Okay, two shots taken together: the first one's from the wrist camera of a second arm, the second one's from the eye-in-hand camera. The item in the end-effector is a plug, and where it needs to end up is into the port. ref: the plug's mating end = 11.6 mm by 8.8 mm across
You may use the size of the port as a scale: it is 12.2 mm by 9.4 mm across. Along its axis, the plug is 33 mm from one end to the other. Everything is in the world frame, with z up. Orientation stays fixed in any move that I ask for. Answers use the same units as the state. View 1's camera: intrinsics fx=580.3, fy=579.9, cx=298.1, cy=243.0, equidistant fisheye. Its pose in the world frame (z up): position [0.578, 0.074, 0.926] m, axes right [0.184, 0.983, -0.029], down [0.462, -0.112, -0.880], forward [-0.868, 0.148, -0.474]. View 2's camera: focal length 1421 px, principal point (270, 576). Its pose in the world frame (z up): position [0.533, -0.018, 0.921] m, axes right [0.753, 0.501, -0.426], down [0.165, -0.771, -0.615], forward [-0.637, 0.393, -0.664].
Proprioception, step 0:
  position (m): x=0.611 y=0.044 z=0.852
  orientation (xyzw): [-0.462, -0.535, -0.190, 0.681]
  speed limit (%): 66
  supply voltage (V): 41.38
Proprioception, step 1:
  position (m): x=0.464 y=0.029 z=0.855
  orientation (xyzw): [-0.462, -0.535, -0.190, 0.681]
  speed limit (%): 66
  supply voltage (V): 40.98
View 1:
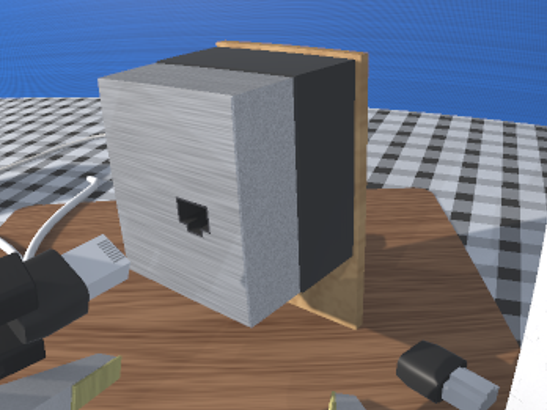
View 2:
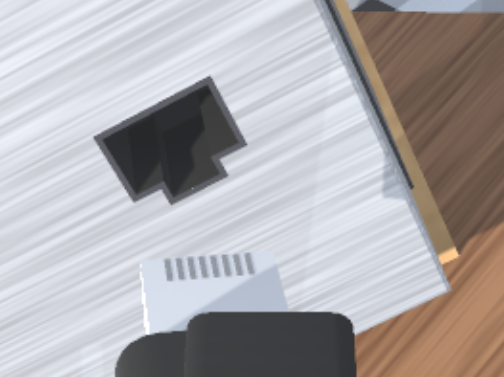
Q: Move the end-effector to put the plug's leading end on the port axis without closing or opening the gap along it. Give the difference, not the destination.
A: x=-0.001 y=-0.001 z=0.000
